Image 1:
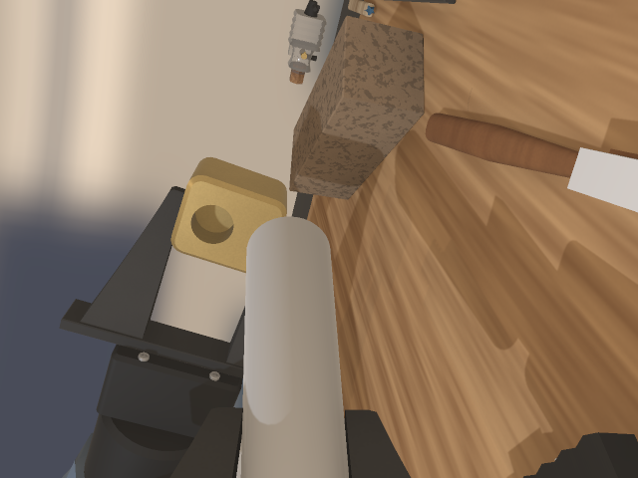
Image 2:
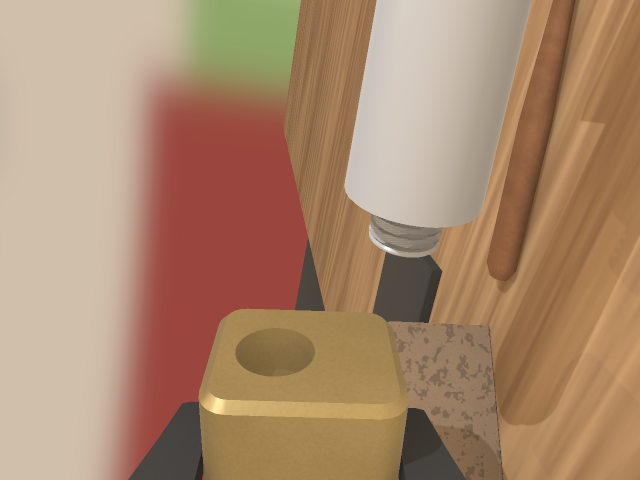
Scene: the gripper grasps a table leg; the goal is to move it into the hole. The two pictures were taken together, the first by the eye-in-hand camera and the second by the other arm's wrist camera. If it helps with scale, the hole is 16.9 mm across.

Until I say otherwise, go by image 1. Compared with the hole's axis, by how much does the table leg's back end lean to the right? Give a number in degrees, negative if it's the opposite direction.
2

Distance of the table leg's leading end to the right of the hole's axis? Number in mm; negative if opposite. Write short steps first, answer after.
Tip at (288, 236), hole at (212, 224)
Gap along the axis ≈ 20.5 mm
Pushed straight in, it lands at (288, 215)
Its miss has a component of 73.2 px to the right
Scale that way ≈ 2.53 px/mm
Offset = 73.2 / 2.53 = 28.9 mm
Answer: 28.9

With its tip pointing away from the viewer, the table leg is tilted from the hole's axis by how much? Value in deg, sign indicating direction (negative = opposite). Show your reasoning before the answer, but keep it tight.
Tip at (288, 236)
50 mm back along its center line: (290, 326)
If it were straight, that would be at (287, 308)
The difference has a component of 17.5 px away from the viewer
At about 3.06 px/mm, that's 17.5 / 3.06 = 5.7 mm
Its back end leans asin(5.7 / 50) = 7° that way, so its tip points toward the viewer
Answer: -7

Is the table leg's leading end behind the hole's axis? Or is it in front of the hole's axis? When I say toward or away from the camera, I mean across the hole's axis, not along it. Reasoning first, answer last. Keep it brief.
Image 1: tip at (288, 236), hole at (212, 224)
Image 2: tip at (403, 239), hole at (275, 350)
Let g be the gap along the axis, d the offset away from image 1's camera, and s the offset to the right in image 1
s ≈ 28.9 mm
In image 1 it looks -4.7 mm out along the axis: 0.41 g + 0.9 d - 0.15 s = -4.7
In image 2 it looks 23.7 mm out along the axis: 0.8 g - 0.59 d + 0.05 s = 23.7
Solving: g = 20.6 mm, d = -9.8 mm
Answer: In front

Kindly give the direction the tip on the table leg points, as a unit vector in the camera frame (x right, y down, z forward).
[-0.06, -0.51, 0.86]

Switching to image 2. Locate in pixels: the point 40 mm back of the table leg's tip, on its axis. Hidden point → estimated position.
(441, 52)

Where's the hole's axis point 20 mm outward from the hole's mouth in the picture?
(275, 267)

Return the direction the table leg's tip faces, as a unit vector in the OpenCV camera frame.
[-0.10, 0.85, 0.51]

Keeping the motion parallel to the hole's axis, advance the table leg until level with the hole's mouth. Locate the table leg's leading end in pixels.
(393, 318)

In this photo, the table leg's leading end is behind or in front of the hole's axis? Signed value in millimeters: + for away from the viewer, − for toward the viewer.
16.0

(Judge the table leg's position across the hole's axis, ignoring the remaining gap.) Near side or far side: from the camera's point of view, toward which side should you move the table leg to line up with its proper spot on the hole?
Near side
